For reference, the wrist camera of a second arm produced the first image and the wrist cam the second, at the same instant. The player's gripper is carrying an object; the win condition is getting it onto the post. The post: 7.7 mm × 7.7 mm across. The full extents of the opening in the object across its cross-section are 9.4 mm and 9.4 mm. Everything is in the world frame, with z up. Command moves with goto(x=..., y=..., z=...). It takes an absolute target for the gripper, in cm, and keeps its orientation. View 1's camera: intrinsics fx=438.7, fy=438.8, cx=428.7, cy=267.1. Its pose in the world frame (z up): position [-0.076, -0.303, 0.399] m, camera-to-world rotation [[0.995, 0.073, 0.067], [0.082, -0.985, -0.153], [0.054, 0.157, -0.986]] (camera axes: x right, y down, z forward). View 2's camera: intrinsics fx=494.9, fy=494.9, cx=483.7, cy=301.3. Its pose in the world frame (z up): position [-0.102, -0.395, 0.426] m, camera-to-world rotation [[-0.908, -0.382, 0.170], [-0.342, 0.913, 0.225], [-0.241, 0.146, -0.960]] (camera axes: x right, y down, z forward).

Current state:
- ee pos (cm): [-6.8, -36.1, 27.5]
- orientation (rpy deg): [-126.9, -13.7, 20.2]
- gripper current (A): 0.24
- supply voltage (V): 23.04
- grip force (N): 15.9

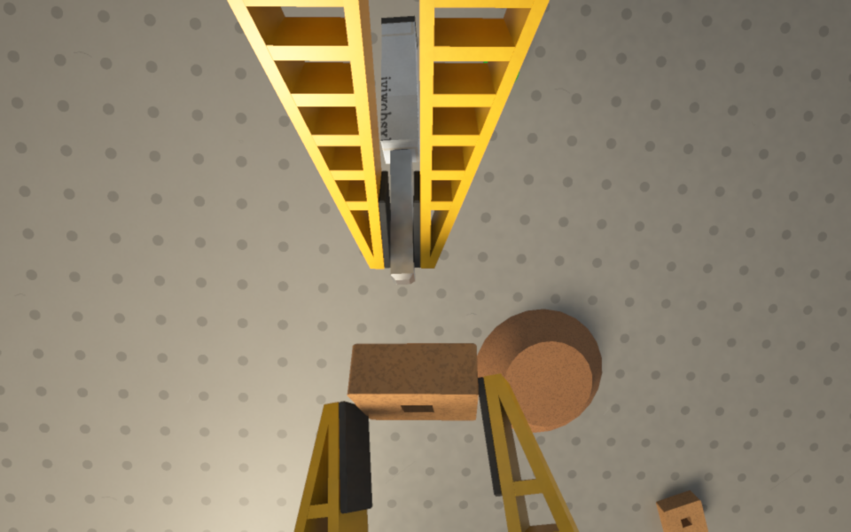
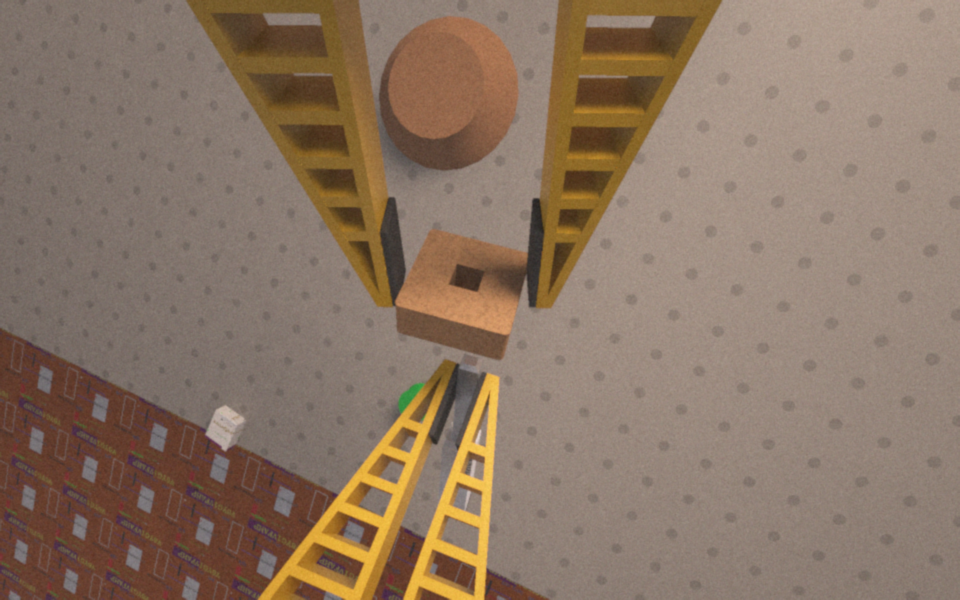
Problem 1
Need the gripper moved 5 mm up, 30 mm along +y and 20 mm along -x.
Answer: goto(x=-8.8, y=-33.1, z=28.0)
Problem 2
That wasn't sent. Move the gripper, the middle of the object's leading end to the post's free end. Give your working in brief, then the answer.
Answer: Now at [-6.8, -36.1, 27.5]
Move by [-0.7, 2.2, -1.5]
x: -6.8 - 0.7 = -7.5
y: -36.1 + 2.2 = -33.9
z: 27.5 - 1.5 = 26.0
=> goto(x=-7.5, y=-33.9, z=26.0)
